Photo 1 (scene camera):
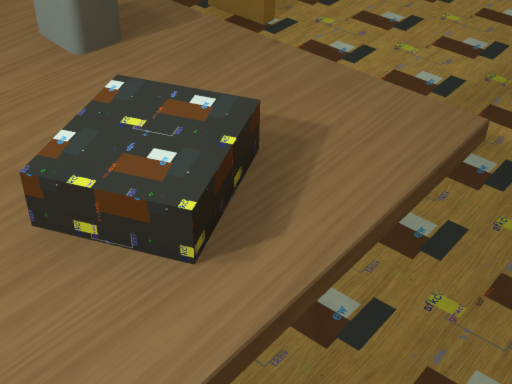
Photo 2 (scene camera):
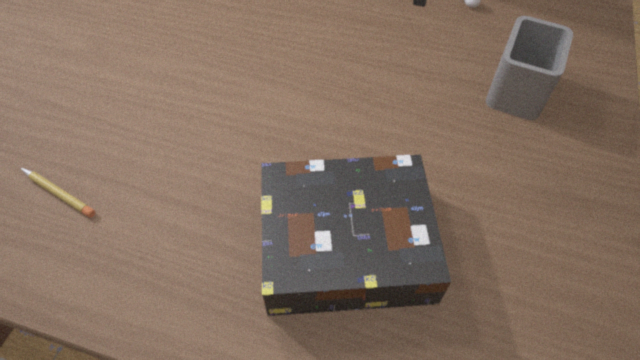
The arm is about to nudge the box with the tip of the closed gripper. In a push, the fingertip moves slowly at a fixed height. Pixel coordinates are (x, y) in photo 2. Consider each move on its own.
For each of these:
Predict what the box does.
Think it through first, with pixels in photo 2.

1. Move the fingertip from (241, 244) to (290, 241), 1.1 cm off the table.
Center of mass: (347, 231)
Looking along the push, its line passes 0.2 cm left of the center of mass.
That leaves almost no lever to turn it.
Answer: It slides along with almost no turn.

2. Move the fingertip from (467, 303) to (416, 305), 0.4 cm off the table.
Center of mass: (347, 231)
Looking along the push, its line passes 7.6 cm left of the center of mass.
Pushing on the left turns it clockwise.
Answer: It slides, and turns clockwise by about 10° (seen from above).
